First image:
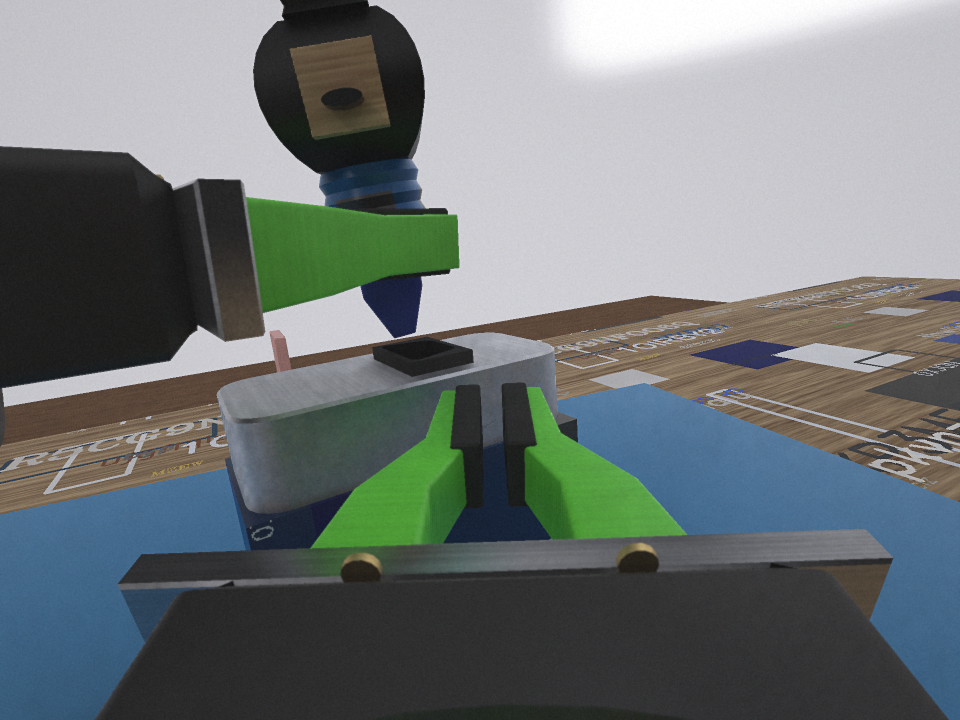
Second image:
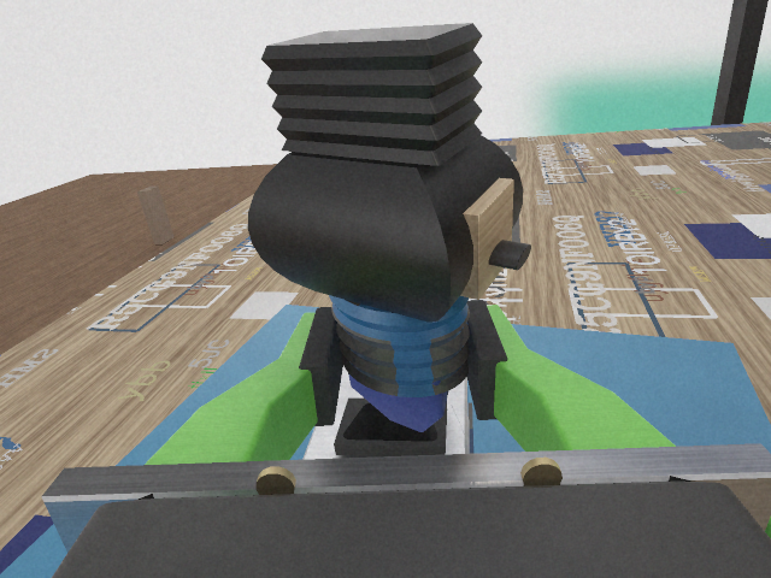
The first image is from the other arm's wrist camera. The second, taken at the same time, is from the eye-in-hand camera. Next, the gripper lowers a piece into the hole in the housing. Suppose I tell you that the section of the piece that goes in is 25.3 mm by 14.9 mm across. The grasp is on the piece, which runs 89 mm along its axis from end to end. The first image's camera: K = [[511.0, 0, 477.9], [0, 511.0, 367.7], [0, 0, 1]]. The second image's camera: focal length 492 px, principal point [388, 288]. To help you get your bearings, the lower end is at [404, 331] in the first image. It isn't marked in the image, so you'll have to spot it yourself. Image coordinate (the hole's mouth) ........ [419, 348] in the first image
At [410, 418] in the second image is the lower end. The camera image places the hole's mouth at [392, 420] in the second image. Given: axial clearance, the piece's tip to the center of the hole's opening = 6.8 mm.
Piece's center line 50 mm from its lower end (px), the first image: [359, 136]
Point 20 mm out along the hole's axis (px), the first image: [411, 279]
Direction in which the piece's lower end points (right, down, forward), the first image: [0.18, 0.93, 0.32]
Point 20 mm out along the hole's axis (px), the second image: [385, 361]
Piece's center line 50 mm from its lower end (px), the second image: [391, 248]
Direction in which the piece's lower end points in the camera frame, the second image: [0.10, 0.83, 0.54]
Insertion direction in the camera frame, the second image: [0.10, 0.89, 0.44]
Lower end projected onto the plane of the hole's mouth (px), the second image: [412, 437]
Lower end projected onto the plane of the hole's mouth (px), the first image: [407, 355]
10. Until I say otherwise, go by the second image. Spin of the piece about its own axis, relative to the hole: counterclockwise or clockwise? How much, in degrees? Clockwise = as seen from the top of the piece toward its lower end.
Clockwise, 24.3 degrees
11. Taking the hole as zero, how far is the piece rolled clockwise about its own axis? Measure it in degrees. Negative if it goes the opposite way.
24.3
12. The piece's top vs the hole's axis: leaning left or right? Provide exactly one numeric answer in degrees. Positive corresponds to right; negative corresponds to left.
-0.5
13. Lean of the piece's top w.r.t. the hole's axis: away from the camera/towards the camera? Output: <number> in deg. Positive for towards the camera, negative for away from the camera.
6.5
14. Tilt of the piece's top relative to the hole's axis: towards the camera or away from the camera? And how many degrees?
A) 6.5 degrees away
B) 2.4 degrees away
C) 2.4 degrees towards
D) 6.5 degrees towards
D
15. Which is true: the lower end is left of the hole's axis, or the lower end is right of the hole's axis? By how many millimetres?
Right, 5.0 mm
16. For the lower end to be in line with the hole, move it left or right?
Left
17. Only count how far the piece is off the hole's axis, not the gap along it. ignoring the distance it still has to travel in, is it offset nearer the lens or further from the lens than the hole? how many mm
nearer the lens, 7.6 mm
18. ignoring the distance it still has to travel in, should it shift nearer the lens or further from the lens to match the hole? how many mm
further from the lens, 7.6 mm
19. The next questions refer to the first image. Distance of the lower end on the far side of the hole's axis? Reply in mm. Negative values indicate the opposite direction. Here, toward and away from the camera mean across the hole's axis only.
-8.4
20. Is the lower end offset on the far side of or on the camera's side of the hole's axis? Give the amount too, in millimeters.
Camera's side, 8.4 mm
